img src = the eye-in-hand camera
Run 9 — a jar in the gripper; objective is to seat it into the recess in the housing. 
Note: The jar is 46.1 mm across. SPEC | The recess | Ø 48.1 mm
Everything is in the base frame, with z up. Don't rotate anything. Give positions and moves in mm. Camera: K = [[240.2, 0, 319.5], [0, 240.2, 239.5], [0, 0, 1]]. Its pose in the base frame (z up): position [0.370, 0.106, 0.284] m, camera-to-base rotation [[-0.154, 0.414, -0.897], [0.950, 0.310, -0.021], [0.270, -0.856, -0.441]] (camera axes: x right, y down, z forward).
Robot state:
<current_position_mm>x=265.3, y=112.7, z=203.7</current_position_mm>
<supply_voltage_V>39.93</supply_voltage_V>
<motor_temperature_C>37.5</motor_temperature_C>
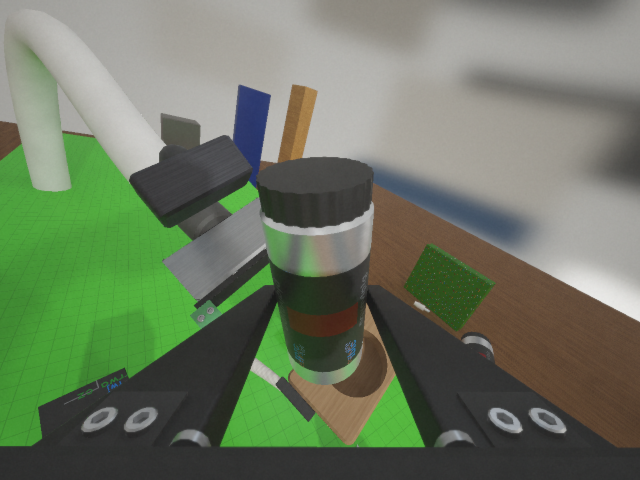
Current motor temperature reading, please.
37.5 C
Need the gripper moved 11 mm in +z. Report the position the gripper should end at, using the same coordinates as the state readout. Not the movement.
x=265.3, y=112.7, z=214.7
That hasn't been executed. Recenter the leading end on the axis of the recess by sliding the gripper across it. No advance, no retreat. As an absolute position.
x=261.6, y=134.1, z=210.0
